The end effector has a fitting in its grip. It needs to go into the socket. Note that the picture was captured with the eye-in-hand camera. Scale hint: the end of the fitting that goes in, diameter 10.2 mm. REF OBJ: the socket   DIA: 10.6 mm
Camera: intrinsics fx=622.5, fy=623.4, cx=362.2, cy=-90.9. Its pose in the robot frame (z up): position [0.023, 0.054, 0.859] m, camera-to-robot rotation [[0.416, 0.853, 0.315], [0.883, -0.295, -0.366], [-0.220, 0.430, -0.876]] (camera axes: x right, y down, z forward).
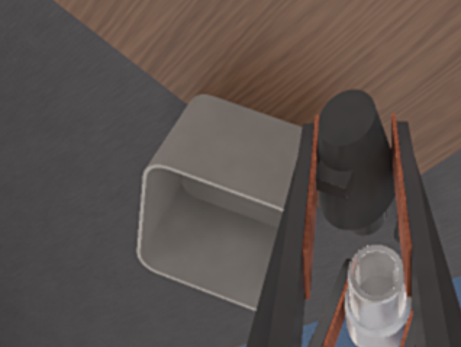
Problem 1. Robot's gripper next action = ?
Tilt the fitting's back end 4° right, pivoting on its tip. Move the fitting 2.1 mm right and 2.4 mm towards the camera. Then push it straight in.

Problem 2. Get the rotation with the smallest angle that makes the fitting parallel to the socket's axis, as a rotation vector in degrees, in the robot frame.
[-1, 0, -4]

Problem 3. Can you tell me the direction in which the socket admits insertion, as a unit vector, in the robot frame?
[0.90, -0.41, -0.12]

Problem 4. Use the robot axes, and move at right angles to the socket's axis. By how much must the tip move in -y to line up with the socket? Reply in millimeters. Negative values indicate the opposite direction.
-2.3

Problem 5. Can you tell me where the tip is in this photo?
(364, 215)

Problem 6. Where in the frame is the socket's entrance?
(376, 272)

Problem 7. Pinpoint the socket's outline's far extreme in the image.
(375, 250)

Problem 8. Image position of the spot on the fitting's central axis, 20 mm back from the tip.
(355, 161)

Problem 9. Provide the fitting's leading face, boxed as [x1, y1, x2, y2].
[343, 195, 385, 235]

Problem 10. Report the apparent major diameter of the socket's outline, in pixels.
44

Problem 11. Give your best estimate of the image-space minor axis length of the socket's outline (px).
42

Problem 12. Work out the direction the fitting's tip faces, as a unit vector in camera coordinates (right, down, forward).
[0.10, 0.84, 0.54]

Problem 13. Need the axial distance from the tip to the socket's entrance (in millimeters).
20.9

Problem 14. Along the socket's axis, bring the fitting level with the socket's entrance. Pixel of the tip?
(367, 263)

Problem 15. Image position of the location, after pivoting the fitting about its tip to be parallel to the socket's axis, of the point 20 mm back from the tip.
(361, 161)
